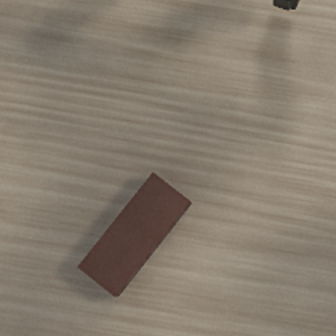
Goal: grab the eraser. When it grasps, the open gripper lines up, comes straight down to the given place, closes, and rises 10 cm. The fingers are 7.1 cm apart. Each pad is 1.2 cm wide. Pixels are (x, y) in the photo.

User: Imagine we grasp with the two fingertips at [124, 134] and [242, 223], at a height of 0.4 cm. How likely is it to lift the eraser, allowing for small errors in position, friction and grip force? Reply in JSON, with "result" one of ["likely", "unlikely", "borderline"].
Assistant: {"result": "borderline"}
